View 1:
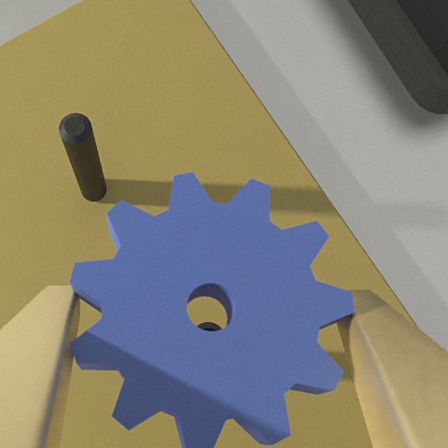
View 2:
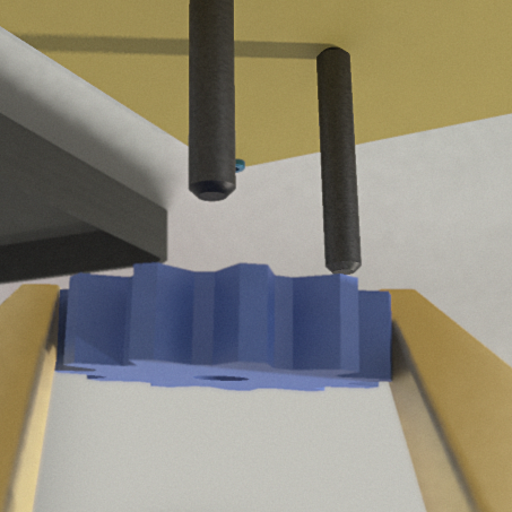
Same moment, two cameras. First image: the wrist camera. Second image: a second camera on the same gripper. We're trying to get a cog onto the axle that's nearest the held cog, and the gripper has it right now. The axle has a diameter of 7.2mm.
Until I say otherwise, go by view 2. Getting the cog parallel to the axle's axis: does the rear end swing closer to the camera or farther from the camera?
closer
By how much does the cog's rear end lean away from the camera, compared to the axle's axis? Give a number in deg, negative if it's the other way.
3
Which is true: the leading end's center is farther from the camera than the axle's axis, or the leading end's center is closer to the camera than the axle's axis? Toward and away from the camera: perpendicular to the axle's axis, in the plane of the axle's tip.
farther
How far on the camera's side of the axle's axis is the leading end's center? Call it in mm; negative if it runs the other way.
-2.5
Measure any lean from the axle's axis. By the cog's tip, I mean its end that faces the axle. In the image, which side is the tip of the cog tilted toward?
Right
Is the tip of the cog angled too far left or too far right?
Too far right
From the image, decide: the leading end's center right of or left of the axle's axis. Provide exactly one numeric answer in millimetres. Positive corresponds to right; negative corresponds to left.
1.5
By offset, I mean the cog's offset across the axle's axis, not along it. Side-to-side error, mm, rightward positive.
1.5 mm
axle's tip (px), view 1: (208, 339)
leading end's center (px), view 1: (204, 318)
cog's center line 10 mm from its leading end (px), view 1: (210, 309)
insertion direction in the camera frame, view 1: [0.00, 0.22, 0.97]
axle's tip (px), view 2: (212, 196)
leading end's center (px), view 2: (222, 296)
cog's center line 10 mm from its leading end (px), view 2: (221, 364)
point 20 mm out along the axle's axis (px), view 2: (212, 328)
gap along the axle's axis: 14.7 mm
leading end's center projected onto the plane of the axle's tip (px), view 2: (222, 202)
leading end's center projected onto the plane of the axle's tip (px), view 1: (200, 326)
